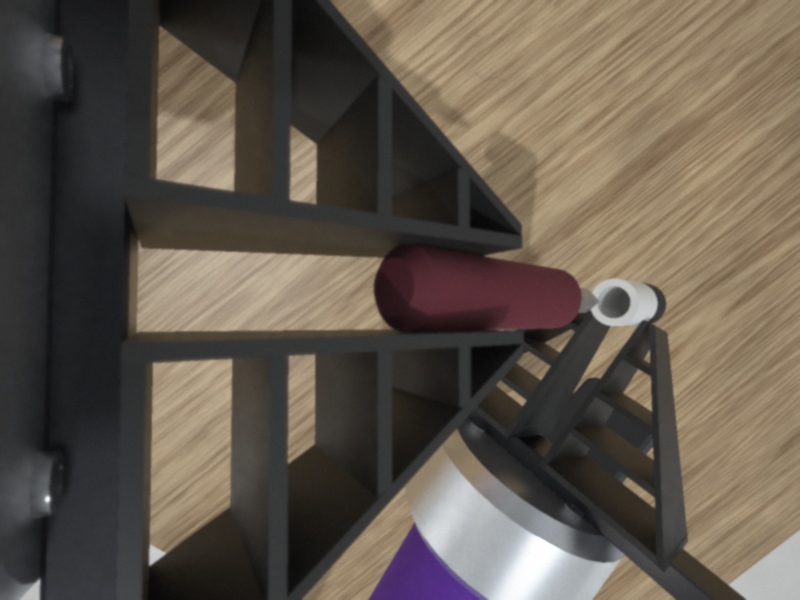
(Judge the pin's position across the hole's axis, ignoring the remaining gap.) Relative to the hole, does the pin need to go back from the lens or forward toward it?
Back from the lens, 2.3 mm.

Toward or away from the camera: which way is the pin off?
Toward the camera
